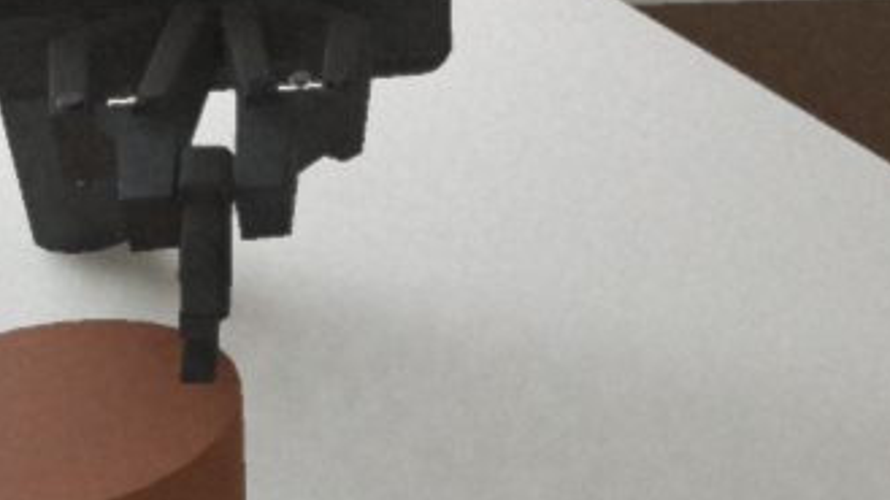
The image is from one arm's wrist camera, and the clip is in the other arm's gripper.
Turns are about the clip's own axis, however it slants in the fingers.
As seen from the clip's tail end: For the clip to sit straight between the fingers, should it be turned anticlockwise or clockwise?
clockwise
